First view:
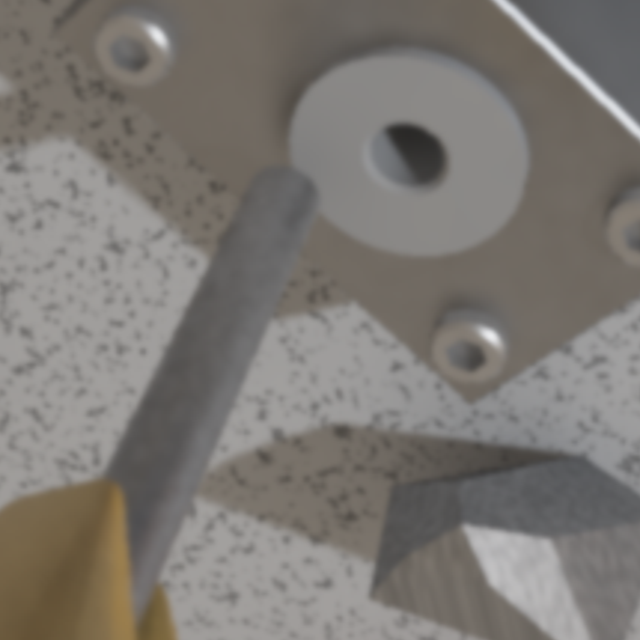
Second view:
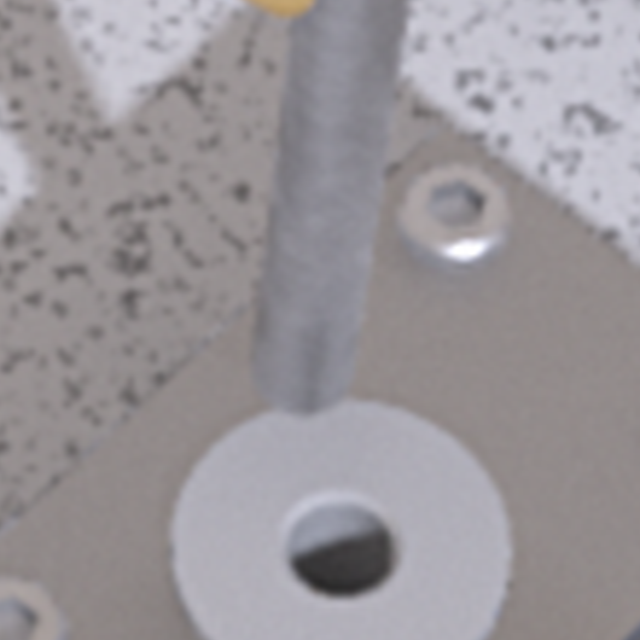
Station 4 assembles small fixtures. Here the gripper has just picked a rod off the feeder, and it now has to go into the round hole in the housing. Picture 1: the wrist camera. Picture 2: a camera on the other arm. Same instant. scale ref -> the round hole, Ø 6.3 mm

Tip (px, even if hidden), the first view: [285, 193]
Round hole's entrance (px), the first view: [406, 158]
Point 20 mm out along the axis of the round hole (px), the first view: [351, 318]
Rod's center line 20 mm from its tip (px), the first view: [212, 349]
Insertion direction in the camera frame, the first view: [0.21, -0.46, 0.86]
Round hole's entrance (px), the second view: [340, 544]
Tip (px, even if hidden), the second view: [300, 374]
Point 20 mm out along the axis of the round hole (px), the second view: [355, 365]
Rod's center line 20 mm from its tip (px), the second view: [327, 183]
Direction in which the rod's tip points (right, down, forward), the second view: [-0.01, 0.48, 0.88]
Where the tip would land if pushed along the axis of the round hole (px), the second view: [298, 407]
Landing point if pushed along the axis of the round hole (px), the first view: [297, 167]
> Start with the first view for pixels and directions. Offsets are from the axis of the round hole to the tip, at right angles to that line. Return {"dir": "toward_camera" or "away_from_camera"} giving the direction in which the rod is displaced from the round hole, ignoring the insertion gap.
{"dir": "away_from_camera"}
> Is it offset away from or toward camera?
Away
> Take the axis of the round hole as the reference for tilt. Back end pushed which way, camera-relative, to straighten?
Away from the camera.
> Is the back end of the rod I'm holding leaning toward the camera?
Yes.
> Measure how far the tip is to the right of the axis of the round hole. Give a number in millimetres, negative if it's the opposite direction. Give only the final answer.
-8.1
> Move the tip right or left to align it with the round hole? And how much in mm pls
Right, 8.1 mm
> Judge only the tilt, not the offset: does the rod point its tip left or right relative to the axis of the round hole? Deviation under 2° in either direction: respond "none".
none
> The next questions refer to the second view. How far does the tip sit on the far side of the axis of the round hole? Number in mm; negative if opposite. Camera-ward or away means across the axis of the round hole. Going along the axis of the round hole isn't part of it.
9.0
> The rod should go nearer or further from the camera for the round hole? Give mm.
Nearer, 9.0 mm.
